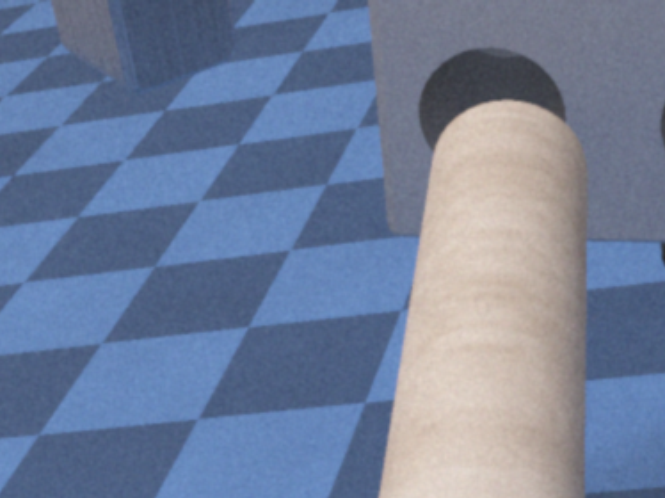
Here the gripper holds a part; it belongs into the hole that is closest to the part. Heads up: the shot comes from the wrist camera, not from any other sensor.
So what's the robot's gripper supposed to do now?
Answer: Shift the part 2.6 mm to the left and 2.3 mm away from the viewer. Then push it straight in.
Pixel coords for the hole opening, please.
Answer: (492, 117)
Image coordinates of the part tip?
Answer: (510, 172)
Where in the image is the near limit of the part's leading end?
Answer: (517, 101)
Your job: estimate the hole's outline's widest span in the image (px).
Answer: 148 px
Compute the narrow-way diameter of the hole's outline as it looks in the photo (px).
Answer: 133 px
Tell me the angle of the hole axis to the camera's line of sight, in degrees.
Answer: 29 degrees
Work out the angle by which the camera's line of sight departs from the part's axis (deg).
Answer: 31 degrees
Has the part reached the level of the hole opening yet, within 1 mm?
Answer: no
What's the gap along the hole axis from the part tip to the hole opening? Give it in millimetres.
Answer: 15.7 mm
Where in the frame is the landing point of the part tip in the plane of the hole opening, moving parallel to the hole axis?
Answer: (515, 102)
